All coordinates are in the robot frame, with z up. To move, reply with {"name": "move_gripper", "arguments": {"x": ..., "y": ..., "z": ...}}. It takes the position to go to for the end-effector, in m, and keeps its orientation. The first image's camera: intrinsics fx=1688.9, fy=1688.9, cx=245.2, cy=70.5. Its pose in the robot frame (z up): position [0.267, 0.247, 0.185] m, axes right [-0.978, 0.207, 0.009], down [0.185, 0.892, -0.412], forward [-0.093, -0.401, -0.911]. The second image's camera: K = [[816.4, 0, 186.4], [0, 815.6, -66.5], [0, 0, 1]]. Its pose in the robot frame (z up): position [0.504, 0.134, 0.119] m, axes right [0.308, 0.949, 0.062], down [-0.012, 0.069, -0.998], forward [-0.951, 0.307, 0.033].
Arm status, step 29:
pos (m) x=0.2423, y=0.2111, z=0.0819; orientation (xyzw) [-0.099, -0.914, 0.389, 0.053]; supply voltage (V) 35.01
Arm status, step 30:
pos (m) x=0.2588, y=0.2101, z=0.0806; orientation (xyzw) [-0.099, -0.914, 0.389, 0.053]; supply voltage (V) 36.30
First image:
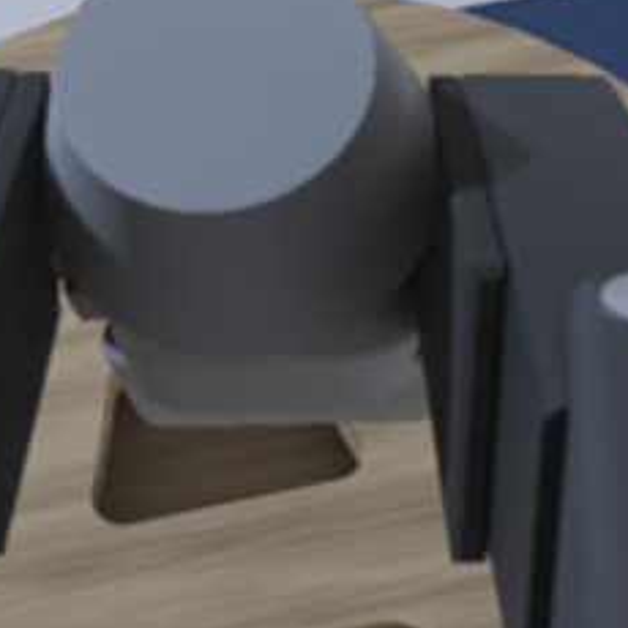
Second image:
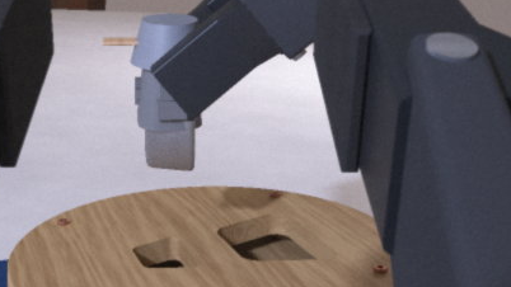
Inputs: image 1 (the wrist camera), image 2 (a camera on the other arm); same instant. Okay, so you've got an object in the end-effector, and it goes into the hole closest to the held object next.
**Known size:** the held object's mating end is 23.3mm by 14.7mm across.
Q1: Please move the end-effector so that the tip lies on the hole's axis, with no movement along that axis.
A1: {"name": "move_gripper", "arguments": {"x": 0.2646, "y": 0.2061, "z": 0.0802}}
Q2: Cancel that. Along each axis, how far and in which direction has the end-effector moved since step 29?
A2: x=0.0165, y=-0.0010, z=-0.0013
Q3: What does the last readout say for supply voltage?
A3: 36.30 V
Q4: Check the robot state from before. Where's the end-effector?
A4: x=0.2588, y=0.2101, z=0.0806
